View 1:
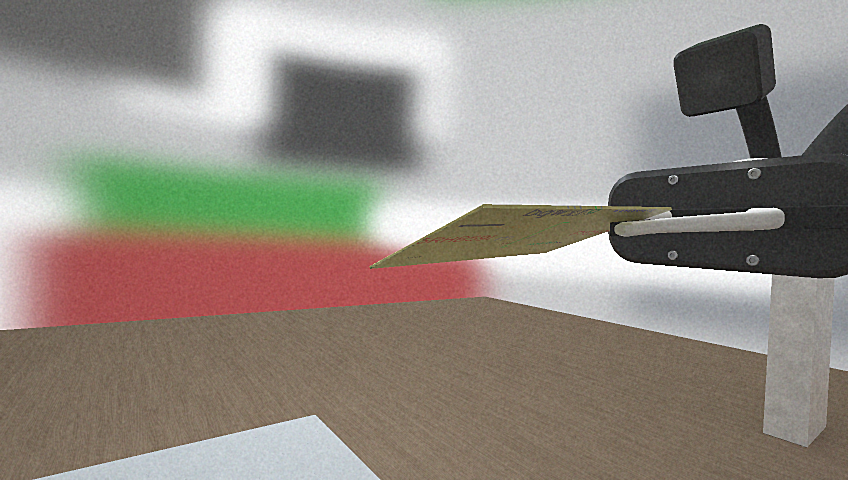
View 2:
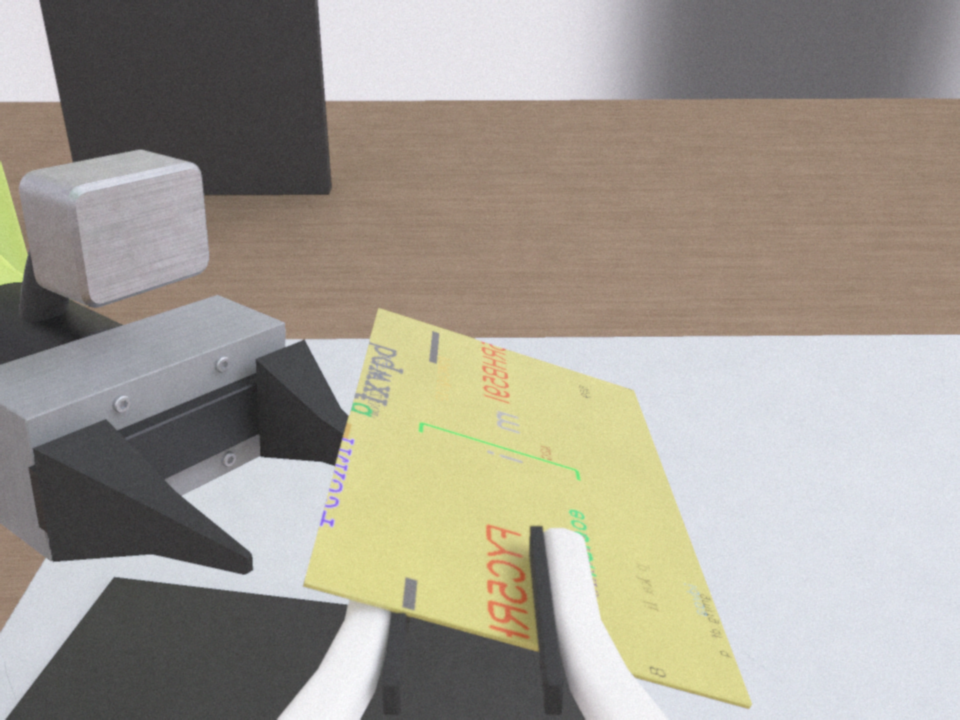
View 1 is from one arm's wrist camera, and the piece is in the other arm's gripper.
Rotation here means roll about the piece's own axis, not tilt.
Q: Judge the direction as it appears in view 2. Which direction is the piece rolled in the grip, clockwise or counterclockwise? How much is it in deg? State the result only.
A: 19.1° clockwise

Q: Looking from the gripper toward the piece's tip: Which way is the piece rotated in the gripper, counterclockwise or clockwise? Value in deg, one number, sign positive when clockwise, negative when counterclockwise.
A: 19.1

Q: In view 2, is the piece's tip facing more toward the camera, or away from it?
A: Away

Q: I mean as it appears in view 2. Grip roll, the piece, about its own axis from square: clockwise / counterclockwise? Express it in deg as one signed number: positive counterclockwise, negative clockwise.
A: -19.1

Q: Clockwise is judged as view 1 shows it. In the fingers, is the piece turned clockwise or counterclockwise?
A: Counterclockwise
